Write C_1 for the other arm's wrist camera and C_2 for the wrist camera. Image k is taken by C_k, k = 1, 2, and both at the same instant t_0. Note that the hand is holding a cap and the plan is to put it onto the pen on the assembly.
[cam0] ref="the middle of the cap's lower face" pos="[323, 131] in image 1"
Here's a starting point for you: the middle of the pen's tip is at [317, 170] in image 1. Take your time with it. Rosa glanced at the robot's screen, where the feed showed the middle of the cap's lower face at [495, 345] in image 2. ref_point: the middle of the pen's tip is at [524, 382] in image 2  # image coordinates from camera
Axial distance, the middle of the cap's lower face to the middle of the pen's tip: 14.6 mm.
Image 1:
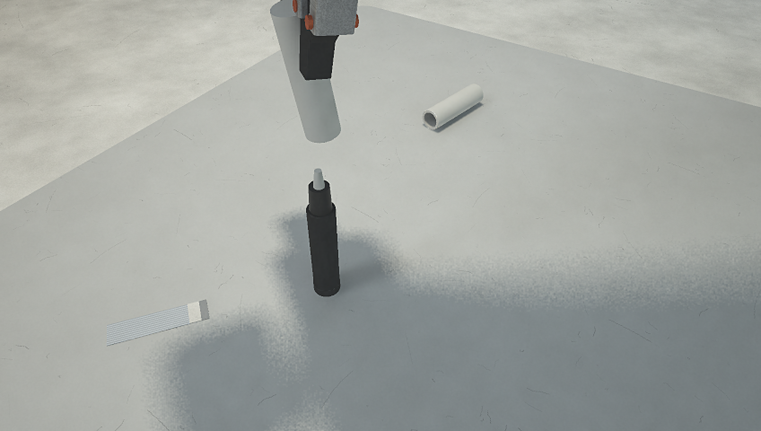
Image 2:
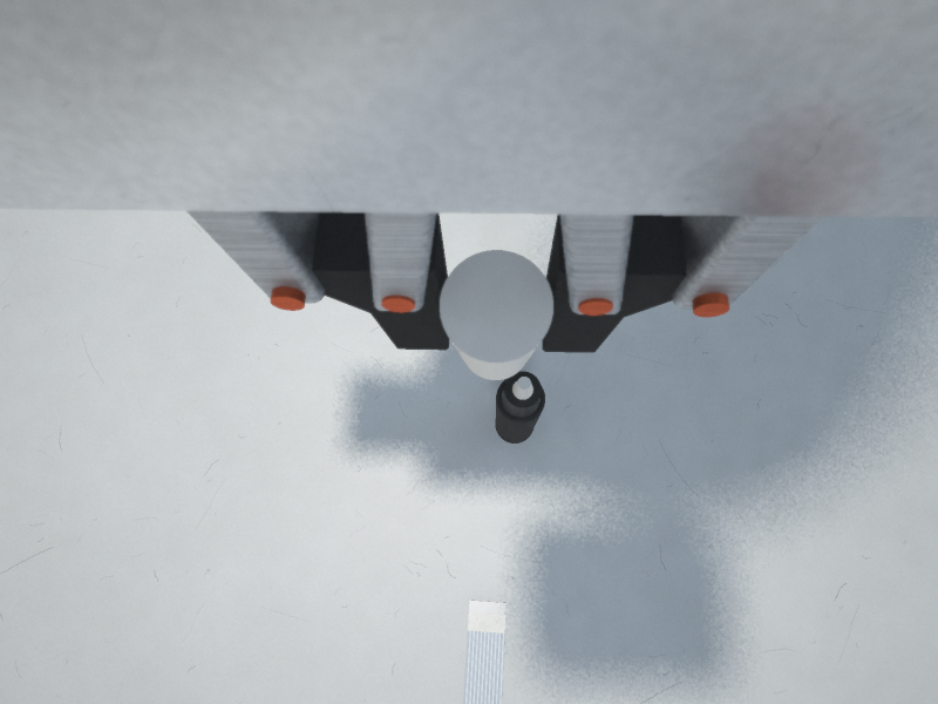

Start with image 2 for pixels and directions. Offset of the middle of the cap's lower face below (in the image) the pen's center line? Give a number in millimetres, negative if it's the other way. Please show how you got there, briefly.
Bottom at [495, 345], pen at [524, 382]
Gap along the axis ≈ 14.6 mm
Pushed straight on, it lands at [495, 360]
Its miss has a component of 23.1 px up in the image
Scale that way ≈ 3.84 px/mm
Offset = 23.1 / 3.84 = 6.0 mm
Final answer: -6.0
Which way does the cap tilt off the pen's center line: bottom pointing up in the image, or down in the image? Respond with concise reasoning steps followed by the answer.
Bottom at [495, 345]
50 mm back along its center line: [496, 313]
If it were straight, that would be at [496, 265]
The difference has a component of 47.1 px down in the image
At about 6.1 px/mm, that's 47.1 / 6.1 = 7.7 mm
Its back end leans asin(7.7 / 50) = 9° that way, so its bottom points up in the image
Final answer: up
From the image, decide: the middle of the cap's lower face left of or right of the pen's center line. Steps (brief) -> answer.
Bottom at [495, 345], pen at [524, 382]
Gap along the axis ≈ 14.6 mm
Pushed straight on, it lands at [495, 360]
Its miss has a component of 28.6 px left
Scale that way ≈ 3.93 px/mm
Offset = 28.6 / 3.93 = 7.3 mm
Final answer: left
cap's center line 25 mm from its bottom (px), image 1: [310, 83]
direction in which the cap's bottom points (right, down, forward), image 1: [0.13, 0.69, 0.71]
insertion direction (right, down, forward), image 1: [-0.02, 0.74, 0.68]
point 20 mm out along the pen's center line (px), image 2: [528, 365]
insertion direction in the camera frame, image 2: [0.04, 0.24, 0.97]
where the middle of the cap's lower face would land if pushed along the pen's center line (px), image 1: [325, 158]
